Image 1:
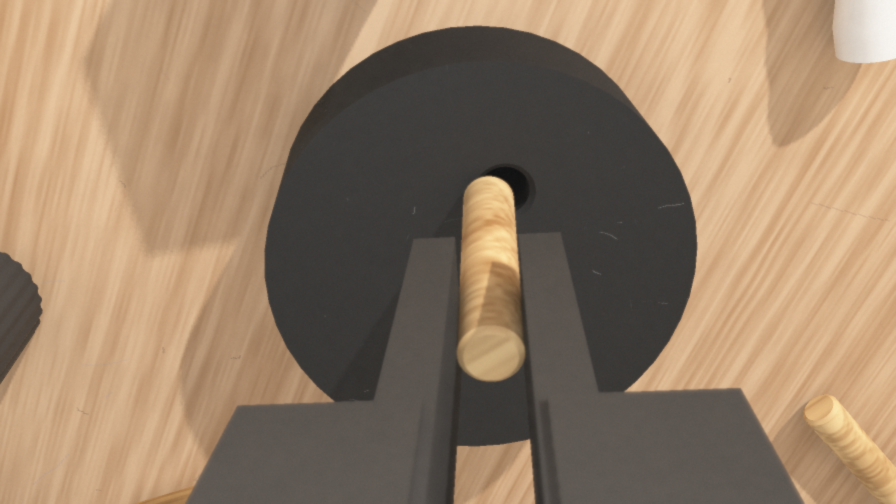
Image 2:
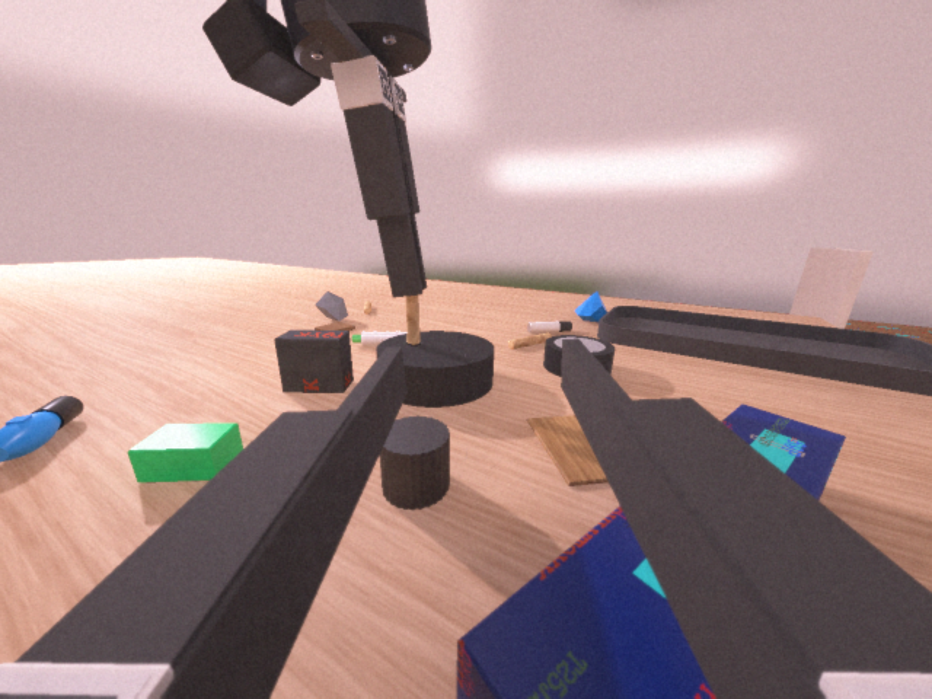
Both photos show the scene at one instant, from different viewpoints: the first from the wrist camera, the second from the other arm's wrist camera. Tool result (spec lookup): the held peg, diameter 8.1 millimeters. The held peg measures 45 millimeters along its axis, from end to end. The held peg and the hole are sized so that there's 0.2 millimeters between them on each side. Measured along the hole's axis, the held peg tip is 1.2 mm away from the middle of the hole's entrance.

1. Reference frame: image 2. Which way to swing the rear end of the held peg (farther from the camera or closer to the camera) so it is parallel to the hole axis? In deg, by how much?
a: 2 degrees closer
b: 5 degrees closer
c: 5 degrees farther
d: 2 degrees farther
c

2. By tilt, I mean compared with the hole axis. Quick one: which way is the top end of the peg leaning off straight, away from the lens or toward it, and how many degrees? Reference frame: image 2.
Toward the lens, 5°

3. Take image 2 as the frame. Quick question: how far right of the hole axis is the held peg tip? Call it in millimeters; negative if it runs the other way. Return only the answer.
-0.6

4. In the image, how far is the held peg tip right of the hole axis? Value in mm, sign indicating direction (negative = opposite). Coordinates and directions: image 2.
-0.6

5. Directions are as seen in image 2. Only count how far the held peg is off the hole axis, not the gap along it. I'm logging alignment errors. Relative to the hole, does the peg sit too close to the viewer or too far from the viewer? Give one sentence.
It sits too close to the viewer.

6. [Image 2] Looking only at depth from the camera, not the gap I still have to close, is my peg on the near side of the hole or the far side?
It's on the near side.
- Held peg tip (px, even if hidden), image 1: (488, 197)
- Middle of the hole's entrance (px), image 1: (504, 193)
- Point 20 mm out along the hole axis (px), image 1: (519, 247)
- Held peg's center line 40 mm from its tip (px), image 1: (490, 332)
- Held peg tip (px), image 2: (413, 342)
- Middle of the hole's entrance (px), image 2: (414, 343)
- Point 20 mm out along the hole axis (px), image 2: (413, 313)
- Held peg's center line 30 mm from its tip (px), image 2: (412, 297)
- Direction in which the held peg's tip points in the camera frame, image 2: [-0.03, 0.92, 0.40]
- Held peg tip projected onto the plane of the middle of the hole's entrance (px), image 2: (413, 344)
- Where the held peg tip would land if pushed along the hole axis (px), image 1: (487, 194)
